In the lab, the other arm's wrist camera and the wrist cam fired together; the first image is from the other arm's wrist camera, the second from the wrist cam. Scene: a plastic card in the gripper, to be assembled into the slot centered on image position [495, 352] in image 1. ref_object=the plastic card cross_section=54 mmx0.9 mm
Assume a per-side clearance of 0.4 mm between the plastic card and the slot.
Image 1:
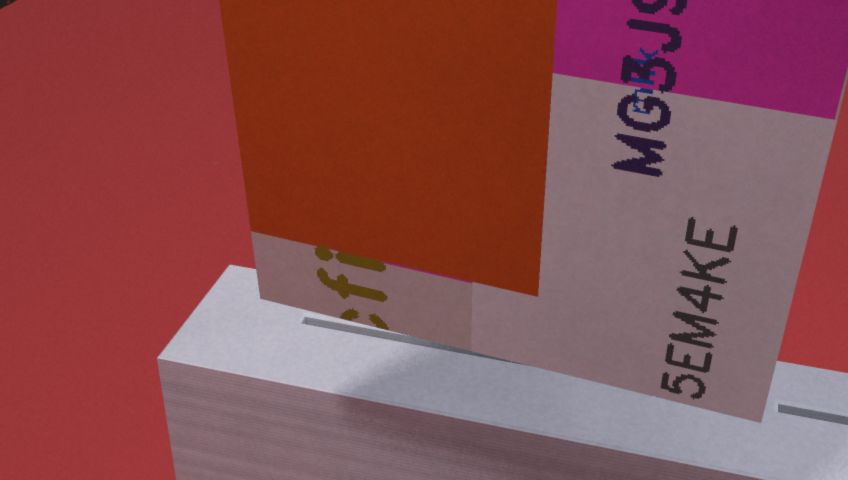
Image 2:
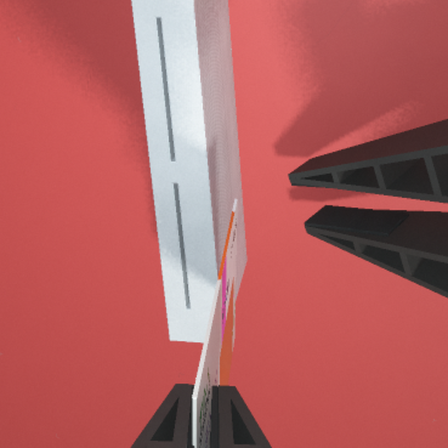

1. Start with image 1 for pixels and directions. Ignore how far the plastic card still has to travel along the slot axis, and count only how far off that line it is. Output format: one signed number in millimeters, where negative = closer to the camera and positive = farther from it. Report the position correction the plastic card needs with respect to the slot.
25.6

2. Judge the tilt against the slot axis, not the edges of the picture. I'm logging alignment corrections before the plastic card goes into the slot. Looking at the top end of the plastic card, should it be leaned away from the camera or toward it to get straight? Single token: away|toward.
away

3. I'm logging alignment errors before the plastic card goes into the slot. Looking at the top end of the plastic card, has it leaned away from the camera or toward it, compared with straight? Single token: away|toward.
toward

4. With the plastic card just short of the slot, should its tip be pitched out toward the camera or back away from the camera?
Out toward the camera

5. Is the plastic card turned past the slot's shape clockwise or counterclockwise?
clockwise

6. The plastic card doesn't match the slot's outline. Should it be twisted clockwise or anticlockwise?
anticlockwise
